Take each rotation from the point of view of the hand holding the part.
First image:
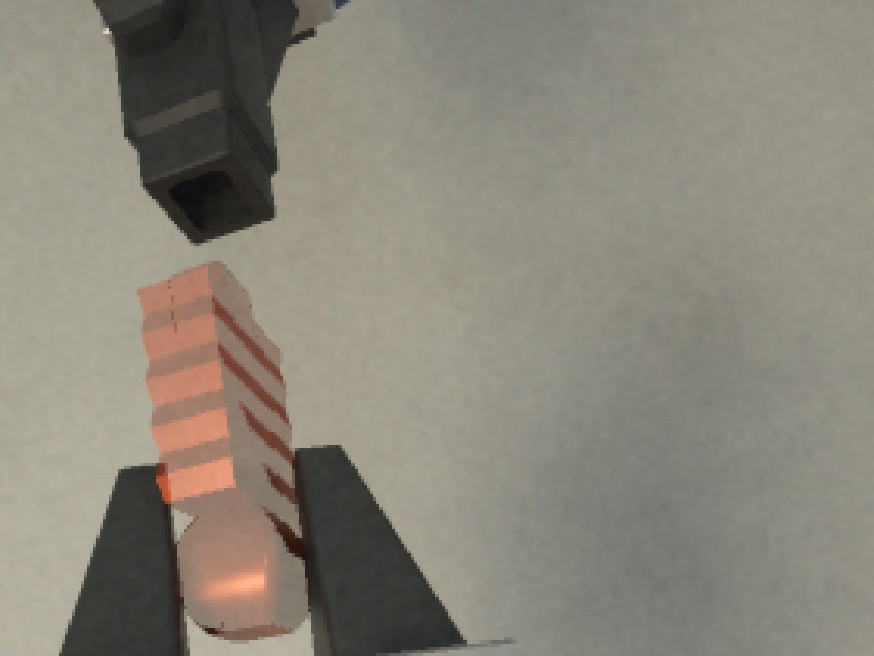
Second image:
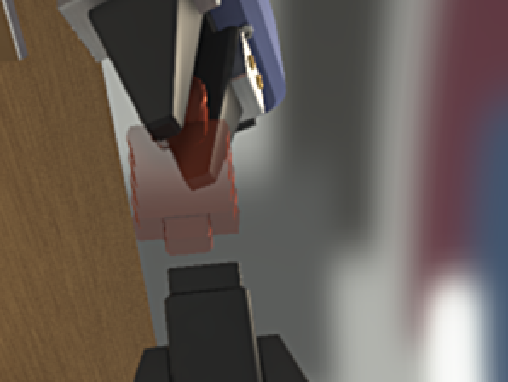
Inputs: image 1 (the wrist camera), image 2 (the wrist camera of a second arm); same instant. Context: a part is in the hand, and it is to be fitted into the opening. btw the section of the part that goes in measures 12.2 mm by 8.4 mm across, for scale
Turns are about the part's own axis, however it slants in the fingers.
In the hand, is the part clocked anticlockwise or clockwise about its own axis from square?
Anticlockwise
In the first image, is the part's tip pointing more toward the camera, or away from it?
Away
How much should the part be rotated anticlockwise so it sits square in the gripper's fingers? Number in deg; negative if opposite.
-22
